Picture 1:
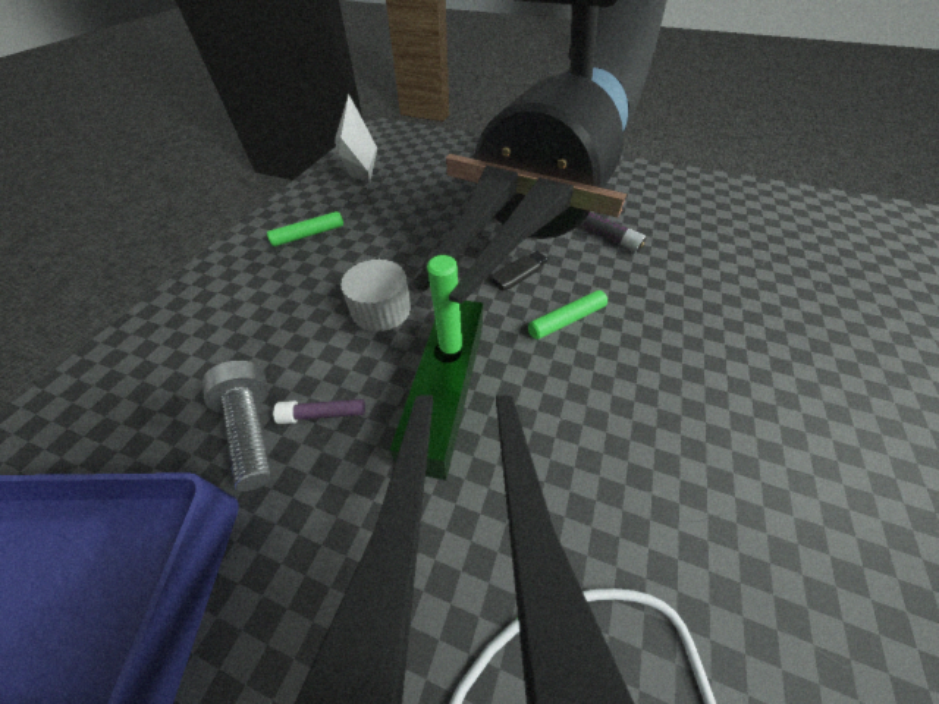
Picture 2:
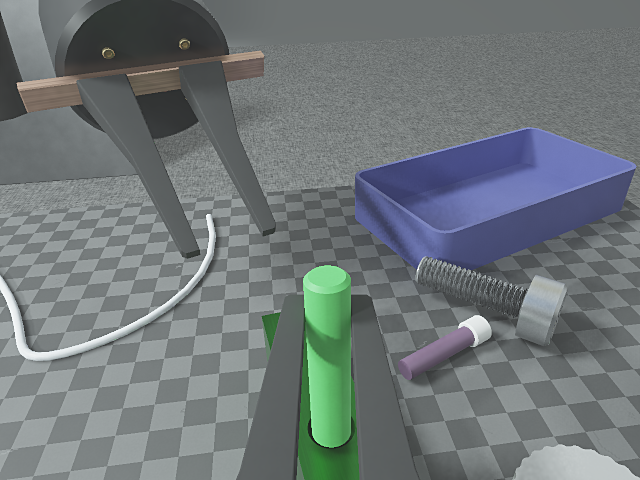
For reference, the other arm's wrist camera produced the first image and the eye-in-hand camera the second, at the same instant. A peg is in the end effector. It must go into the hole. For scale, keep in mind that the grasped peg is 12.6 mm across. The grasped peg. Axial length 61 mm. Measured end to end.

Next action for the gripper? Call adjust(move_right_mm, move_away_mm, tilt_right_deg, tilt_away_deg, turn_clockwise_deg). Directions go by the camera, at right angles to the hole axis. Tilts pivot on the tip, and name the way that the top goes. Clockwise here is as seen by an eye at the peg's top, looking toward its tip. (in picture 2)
adjust(0.0, 3.5, 0, -3, 0)
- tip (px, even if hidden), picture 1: (450, 345)
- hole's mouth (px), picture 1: (447, 351)
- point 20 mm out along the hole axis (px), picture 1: (446, 328)
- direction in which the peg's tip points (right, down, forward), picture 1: [0.03, 0.56, 0.83]
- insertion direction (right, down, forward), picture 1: [0.00, 0.60, 0.80]
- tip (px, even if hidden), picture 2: (331, 433)
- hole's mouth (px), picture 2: (331, 427)
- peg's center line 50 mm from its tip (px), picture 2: (327, 308)
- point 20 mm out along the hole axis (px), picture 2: (330, 386)
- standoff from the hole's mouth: 1.7 mm
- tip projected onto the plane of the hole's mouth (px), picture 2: (331, 436)
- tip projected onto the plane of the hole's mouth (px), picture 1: (450, 347)

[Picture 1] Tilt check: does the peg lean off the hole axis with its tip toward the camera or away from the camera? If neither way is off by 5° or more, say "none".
none

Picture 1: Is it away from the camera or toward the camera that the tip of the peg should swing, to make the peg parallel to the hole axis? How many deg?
toward, 3°
